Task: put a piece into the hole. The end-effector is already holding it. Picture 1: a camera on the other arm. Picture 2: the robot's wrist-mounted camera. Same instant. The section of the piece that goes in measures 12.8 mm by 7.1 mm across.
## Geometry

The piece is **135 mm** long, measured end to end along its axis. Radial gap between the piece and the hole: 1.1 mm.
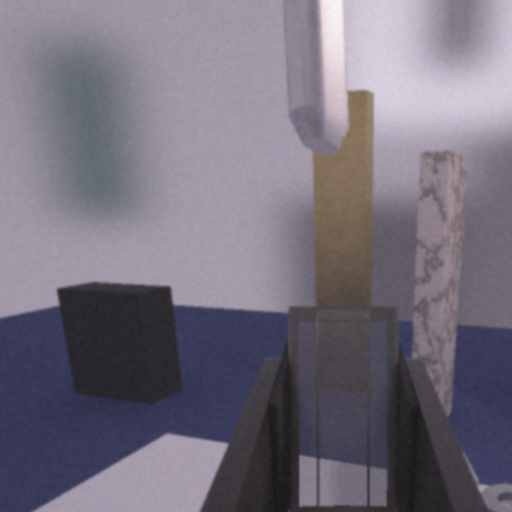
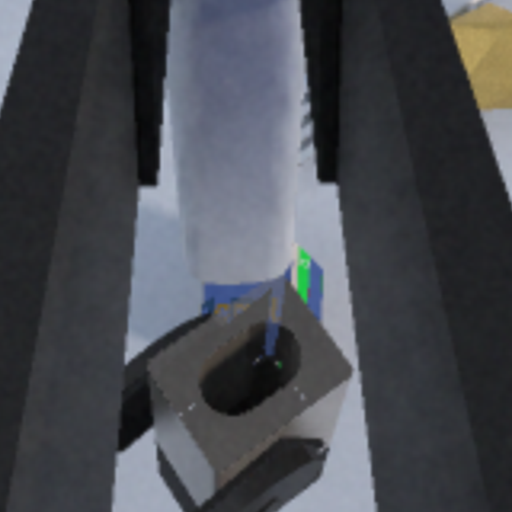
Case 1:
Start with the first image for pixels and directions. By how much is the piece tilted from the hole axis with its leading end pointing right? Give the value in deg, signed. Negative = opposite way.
3

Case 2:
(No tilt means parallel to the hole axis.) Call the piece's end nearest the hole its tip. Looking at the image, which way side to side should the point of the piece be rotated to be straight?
Left

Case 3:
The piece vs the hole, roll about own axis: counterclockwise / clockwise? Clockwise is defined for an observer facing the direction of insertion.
Clockwise

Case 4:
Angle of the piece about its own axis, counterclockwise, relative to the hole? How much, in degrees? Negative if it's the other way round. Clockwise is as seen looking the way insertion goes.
-32

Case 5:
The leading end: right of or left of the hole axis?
Left
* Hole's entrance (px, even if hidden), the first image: [343, 315]
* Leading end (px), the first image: [320, 146]
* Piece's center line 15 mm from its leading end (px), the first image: [316, 56]
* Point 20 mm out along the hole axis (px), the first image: [343, 198]
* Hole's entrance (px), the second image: [250, 367]
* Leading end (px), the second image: [238, 266]
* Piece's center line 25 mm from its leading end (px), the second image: [236, 169]
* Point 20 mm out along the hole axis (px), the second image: [255, 318]
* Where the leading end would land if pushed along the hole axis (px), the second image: [233, 344]
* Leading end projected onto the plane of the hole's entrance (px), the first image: [321, 315]

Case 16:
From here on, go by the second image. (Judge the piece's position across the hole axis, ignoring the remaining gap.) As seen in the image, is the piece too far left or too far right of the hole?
Too far left

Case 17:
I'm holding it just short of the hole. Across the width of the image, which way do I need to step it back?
To the right.

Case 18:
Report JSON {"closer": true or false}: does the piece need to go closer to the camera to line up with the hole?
{"closer": true}

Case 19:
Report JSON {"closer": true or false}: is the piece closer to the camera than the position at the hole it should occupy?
{"closer": false}
